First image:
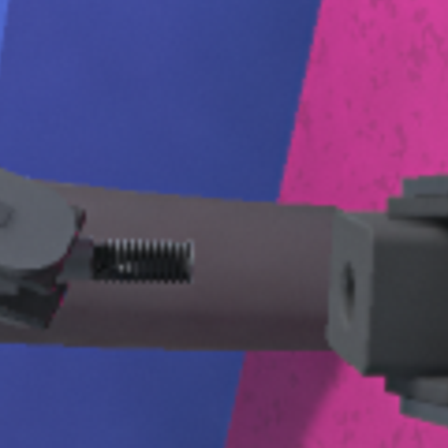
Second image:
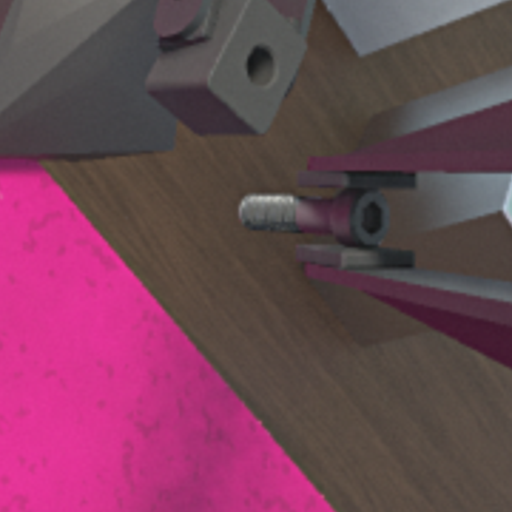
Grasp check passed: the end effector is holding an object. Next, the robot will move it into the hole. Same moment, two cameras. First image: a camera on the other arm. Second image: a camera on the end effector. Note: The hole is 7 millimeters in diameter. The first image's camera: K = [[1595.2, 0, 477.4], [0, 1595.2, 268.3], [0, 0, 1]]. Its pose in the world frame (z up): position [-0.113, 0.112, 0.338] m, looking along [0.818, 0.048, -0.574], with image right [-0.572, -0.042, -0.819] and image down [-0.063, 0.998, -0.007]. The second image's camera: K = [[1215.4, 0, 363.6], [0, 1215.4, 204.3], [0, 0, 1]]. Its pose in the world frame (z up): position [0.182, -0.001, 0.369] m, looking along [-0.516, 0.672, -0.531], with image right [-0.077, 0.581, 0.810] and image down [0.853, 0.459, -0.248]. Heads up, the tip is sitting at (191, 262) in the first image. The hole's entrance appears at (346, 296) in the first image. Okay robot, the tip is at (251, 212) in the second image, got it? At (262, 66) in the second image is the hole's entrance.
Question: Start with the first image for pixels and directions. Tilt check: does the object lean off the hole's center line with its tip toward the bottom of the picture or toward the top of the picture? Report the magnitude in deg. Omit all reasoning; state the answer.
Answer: 0 deg
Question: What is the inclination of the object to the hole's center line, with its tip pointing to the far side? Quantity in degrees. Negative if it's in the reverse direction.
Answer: 0
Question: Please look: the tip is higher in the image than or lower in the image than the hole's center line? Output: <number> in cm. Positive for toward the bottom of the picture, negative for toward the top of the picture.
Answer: -0.38
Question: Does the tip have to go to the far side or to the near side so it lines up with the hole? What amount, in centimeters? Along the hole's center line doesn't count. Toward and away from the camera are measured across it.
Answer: 2.98 cm to the near side
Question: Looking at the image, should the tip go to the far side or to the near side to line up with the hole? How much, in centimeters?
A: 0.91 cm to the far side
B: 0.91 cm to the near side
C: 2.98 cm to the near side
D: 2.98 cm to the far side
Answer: C
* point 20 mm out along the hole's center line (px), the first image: (173, 293)
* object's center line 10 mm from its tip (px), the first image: (114, 260)
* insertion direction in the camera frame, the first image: [0.96, 0.03, 0.29]
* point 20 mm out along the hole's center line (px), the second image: (343, 61)
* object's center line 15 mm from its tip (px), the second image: (317, 215)
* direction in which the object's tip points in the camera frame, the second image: [-0.75, -0.03, 0.67]
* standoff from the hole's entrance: 1.46 cm
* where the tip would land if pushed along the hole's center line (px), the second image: (193, 208)
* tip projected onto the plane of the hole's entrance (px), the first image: (301, 265)
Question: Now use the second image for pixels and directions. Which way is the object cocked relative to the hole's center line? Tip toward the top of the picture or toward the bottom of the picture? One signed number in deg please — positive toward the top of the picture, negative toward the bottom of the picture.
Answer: 0
